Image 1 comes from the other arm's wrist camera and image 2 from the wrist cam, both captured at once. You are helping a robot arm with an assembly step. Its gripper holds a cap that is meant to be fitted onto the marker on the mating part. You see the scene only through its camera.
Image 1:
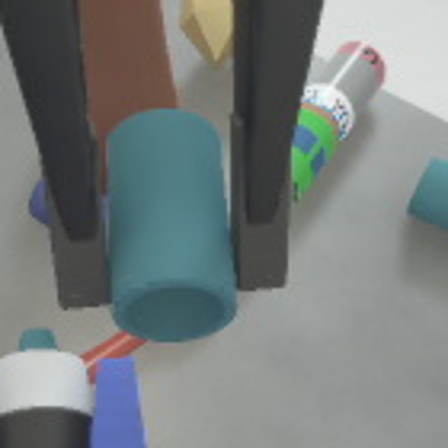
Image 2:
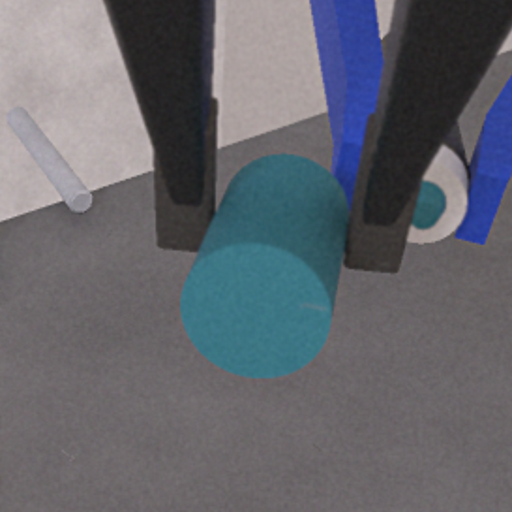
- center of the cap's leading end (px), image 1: (174, 313)
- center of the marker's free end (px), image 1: (37, 334)
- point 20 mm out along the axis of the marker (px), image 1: (32, 224)
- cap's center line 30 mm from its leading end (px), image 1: (164, 164)
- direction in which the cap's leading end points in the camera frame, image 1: [0.08, 0.89, -0.45]
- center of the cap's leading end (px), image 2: (285, 213)
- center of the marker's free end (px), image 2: (423, 216)
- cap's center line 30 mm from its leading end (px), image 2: (258, 300)
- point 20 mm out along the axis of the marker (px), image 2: (428, 265)
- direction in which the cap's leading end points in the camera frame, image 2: [0.20, -0.41, 0.89]
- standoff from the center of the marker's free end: 3 mm
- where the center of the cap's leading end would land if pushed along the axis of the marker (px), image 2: (286, 207)
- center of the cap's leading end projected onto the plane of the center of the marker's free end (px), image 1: (176, 327)

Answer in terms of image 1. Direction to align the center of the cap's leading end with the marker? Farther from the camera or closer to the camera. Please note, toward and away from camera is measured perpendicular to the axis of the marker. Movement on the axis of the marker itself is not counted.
closer

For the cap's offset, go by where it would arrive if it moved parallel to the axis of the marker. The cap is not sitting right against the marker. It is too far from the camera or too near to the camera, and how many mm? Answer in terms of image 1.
Too far from the camera, by 1 mm.

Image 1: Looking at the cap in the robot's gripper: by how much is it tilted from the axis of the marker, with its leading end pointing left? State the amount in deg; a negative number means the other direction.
2

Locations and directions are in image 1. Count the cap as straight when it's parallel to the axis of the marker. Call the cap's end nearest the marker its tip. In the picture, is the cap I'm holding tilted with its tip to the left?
Yes

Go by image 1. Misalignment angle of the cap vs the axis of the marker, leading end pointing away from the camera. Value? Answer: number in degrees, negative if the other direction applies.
-3

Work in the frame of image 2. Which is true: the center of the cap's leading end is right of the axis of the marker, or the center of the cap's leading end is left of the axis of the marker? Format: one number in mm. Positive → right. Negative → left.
-22
